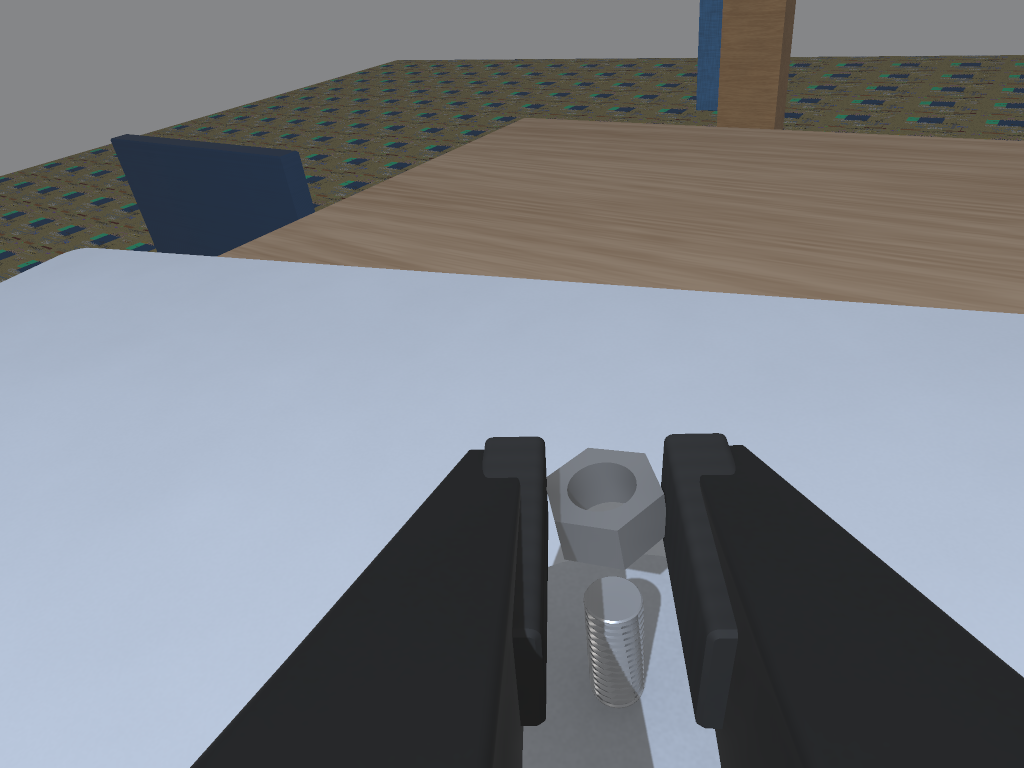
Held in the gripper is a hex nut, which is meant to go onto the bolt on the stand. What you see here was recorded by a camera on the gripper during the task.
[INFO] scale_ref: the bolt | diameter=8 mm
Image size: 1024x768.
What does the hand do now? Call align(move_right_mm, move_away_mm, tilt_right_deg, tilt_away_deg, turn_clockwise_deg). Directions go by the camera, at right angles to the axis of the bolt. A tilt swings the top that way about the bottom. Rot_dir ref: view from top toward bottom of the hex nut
align(0.1, -1.1, 6, 1, 0)
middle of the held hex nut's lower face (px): [609, 526]
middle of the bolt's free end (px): [613, 598]
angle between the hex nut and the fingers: 88 deg
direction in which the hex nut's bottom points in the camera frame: [0.21, 0.81, 0.55]
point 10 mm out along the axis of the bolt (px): [610, 544]
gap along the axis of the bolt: 12.2 mm
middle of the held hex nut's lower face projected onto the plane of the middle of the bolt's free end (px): [612, 591]
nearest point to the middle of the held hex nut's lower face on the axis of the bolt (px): [610, 532]
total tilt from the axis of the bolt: 6 deg
